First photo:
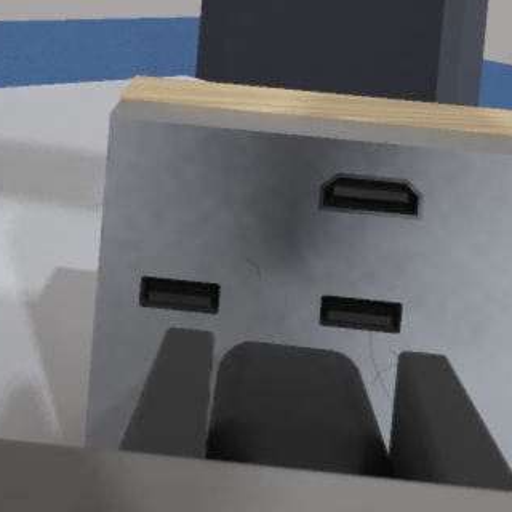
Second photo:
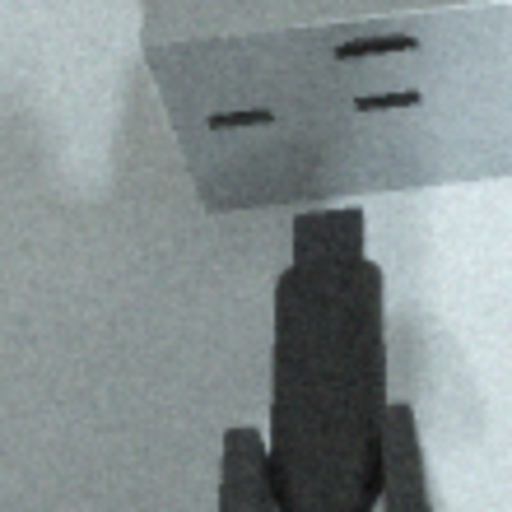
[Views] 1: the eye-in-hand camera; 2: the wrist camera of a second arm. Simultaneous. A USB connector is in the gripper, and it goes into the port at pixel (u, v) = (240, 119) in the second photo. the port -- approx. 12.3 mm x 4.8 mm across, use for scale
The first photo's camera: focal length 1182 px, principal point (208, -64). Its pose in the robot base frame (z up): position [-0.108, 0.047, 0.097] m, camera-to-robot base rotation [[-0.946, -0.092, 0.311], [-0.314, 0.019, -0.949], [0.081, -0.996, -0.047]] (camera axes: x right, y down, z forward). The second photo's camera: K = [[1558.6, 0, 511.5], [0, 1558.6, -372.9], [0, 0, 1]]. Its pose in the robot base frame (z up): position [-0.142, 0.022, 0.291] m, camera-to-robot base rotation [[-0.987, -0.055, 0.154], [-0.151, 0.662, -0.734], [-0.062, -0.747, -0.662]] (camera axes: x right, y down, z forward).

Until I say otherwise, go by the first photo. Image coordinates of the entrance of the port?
(179, 295)

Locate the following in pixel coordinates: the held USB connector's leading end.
(287, 362)

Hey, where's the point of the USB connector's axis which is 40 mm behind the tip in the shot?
(295, 453)

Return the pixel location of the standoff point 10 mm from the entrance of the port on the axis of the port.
(172, 318)

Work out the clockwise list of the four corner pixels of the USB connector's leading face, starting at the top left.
(244, 339), (333, 349), (330, 384), (241, 374)

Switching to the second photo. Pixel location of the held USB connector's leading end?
(330, 217)

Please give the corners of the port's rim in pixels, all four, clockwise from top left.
(204, 116), (271, 108), (275, 121), (209, 129)

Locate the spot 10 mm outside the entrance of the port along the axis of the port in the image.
(238, 168)

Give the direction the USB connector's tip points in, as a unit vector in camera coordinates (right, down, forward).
[-0.09, -0.52, 0.85]

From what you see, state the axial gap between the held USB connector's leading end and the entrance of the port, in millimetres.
22.0 mm

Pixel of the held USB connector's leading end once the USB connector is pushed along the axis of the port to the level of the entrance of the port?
(328, 107)

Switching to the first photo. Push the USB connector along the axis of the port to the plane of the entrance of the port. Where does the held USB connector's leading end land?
(287, 304)

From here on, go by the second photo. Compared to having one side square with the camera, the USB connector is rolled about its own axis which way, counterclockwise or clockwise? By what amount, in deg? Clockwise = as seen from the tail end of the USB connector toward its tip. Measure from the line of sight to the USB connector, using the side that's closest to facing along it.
Hard to tell from this view: probably between 18° clockwise and 13° counterclockwise. A closer look or another angle would help.

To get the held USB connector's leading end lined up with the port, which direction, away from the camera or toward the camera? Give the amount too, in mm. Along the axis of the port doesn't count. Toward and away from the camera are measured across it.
away, 3.1 mm

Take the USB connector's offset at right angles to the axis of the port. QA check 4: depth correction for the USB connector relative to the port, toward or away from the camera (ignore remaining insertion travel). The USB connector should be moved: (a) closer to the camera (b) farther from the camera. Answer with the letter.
b

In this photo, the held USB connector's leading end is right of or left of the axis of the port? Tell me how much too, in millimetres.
right, 16.3 mm

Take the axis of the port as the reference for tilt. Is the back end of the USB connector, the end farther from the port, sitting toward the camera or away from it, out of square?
Toward the camera

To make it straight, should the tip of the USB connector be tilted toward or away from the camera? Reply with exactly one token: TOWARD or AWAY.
TOWARD

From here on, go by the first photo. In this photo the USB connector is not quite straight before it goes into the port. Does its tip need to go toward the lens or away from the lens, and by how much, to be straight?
Toward the lens, 10°
